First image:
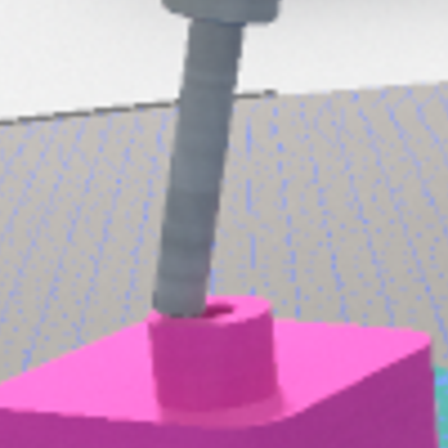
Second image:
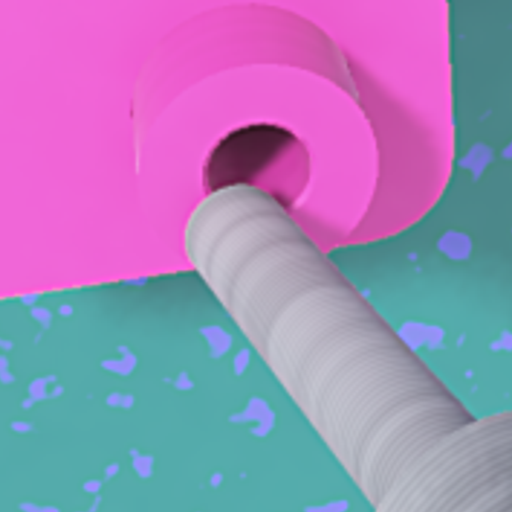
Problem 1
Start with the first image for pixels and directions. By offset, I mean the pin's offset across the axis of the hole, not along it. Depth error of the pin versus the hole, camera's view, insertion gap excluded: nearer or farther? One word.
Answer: nearer
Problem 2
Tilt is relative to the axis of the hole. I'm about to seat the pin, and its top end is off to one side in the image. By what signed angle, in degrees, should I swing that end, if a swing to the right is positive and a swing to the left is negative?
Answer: -13°
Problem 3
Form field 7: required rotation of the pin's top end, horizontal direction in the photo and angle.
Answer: Left, 13°
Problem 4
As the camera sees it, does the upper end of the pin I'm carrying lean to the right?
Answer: Yes
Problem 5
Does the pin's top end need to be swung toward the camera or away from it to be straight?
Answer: The top end needs to be swung away from the camera.
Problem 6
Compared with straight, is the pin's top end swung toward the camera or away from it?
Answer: The top end is swung toward the camera.
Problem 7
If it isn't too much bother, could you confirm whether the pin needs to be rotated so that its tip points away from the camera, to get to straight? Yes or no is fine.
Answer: No
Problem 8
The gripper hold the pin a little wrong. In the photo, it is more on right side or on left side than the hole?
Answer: Left side
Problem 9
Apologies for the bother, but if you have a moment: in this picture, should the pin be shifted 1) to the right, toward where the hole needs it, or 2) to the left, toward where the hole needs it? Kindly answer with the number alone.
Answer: 1
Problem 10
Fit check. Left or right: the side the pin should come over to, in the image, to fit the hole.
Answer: Right
